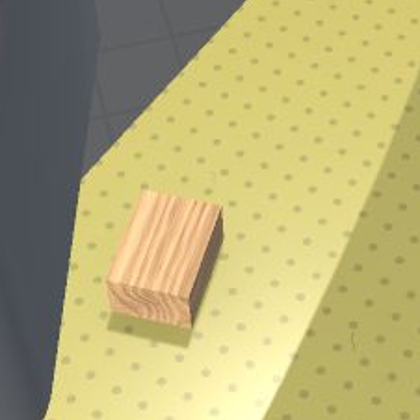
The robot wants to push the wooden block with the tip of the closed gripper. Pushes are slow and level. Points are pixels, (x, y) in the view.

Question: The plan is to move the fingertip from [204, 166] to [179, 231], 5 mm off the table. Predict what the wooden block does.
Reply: It slides along with almost no turn.
